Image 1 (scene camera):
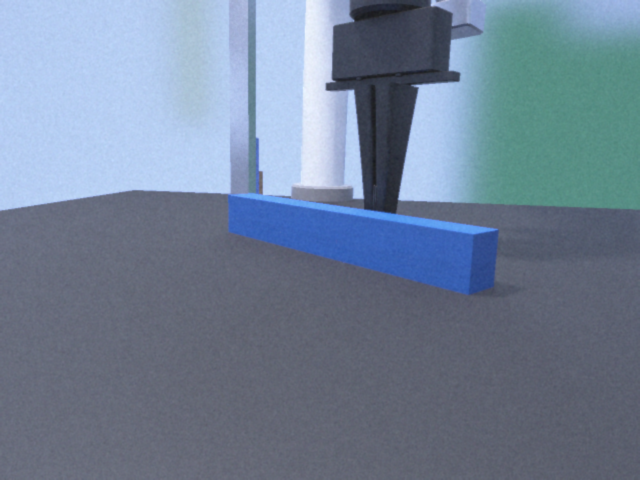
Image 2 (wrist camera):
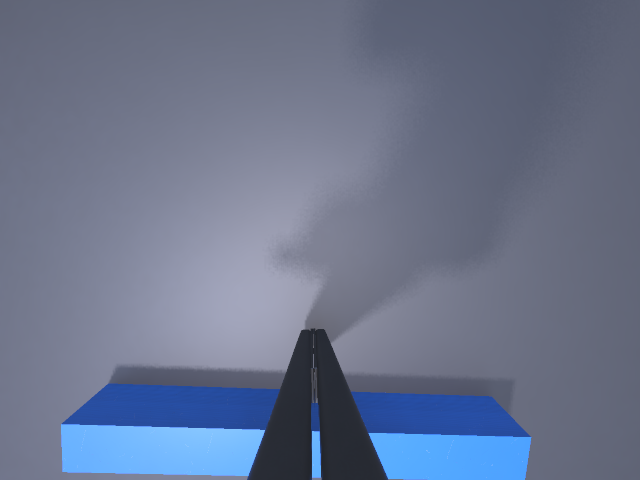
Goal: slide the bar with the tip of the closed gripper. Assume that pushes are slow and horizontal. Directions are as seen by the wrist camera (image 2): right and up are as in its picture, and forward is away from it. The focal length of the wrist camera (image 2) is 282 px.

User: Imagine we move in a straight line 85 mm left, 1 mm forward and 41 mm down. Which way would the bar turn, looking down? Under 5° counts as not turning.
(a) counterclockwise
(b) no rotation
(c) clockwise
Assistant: a
